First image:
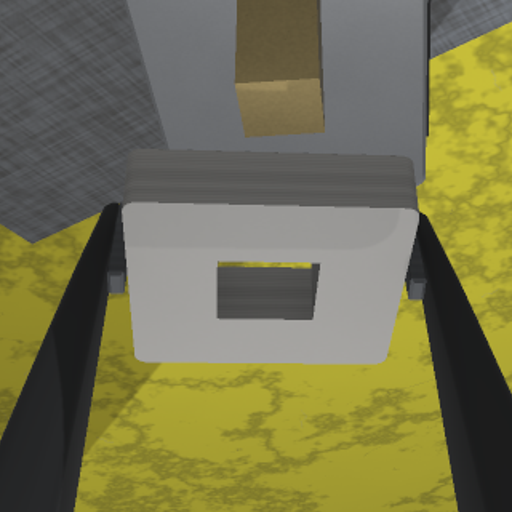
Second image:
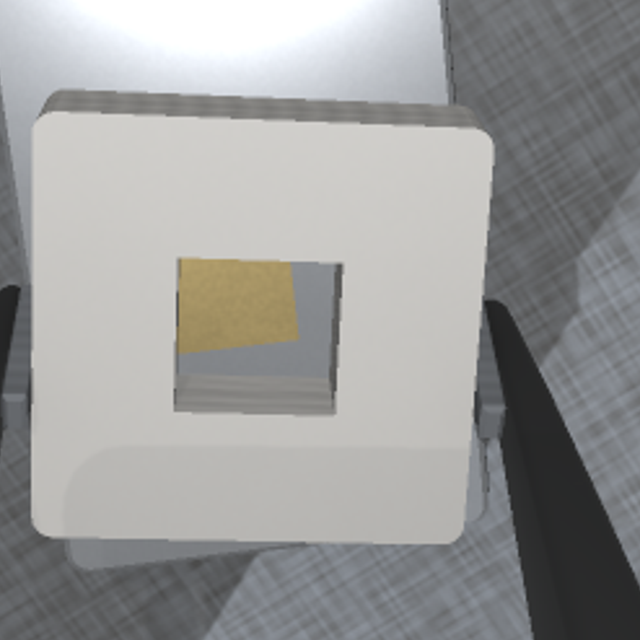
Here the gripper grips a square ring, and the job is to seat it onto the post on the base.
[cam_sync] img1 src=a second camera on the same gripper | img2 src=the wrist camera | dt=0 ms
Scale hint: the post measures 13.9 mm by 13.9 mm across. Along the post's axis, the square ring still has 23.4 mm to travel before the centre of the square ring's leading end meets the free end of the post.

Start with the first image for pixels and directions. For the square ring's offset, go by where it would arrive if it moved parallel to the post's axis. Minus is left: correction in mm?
2.3 mm

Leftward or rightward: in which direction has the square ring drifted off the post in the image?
Leftward

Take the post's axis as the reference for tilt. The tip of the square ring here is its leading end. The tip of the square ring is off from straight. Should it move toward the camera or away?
toward

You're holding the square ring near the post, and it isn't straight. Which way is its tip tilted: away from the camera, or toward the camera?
away

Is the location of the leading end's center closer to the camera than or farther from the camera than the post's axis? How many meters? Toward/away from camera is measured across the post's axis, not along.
0.0045 m farther

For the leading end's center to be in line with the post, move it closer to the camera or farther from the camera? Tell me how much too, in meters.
0.0045 m closer

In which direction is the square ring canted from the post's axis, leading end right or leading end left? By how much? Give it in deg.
0.5° left

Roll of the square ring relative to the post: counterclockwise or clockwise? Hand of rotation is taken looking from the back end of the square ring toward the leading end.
Clockwise

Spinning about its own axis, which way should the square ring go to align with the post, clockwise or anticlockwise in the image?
It should go anticlockwise.
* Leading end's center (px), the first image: (266, 238)
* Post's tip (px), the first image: (281, 108)
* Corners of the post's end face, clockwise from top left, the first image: (234, 83), (319, 78), (325, 132), (245, 137)
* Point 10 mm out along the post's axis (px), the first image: (281, 155)
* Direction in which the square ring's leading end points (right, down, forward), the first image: [-0.05, -0.76, 0.64]
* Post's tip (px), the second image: (231, 288)
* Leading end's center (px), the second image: (256, 303)
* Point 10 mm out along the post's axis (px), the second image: (231, 311)
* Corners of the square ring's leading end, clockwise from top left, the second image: (43, 87), (480, 105), (450, 500), (42, 492)
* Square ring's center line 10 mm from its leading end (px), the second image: (257, 337)
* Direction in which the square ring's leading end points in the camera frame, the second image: [-0.07, -0.30, 0.95]
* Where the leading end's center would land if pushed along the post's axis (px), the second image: (251, 249)
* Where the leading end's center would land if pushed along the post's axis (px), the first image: (267, 125)
